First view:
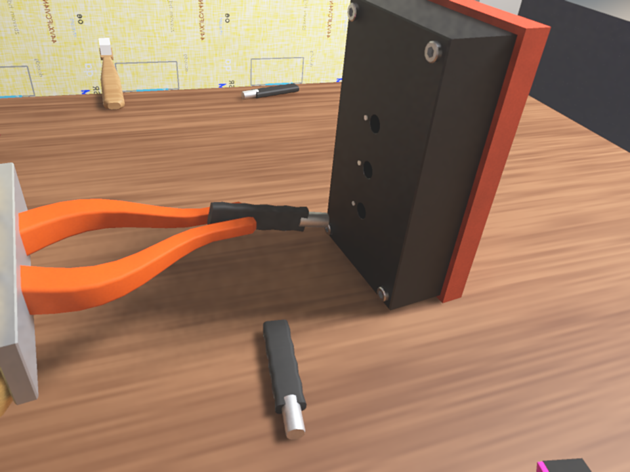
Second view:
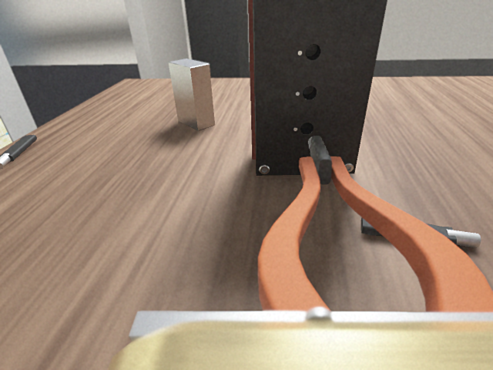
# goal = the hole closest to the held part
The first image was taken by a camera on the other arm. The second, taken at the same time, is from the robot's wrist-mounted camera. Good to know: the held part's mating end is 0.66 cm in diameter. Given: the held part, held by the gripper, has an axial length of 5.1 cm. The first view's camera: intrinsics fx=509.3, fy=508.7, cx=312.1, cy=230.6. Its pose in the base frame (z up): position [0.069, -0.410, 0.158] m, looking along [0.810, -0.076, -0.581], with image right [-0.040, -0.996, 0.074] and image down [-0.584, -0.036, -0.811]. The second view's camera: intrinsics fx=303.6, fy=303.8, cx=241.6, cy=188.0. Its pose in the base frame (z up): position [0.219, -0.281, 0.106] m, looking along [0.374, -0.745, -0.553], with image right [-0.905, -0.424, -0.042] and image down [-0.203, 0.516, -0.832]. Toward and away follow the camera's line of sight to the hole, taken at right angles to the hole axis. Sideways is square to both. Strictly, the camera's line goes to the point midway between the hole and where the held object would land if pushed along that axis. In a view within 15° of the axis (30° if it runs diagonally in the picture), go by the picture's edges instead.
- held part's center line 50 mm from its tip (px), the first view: [211, 215]
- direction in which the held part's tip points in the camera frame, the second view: [0.14, -0.37, 0.92]
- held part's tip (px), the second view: [314, 142]
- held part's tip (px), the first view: [325, 220]

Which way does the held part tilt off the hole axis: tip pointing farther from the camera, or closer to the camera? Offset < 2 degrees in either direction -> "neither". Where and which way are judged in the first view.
farther
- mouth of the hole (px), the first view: [361, 210]
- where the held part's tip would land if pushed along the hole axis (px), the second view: [309, 128]
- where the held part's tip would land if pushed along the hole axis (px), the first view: [362, 212]
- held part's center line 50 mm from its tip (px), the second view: [324, 171]

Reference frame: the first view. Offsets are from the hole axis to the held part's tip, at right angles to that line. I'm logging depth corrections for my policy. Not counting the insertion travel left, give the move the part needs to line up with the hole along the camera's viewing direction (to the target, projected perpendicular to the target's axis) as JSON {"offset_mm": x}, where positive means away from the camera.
{"offset_mm": 1}
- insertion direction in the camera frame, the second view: [0.03, -0.55, 0.83]
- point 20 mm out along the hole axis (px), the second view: [312, 143]

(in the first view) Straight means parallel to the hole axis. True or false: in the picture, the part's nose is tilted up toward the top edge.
False
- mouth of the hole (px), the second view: [306, 128]

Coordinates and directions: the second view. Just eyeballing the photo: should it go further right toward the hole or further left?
It should go further left.

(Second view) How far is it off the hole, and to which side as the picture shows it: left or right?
1 mm to the right
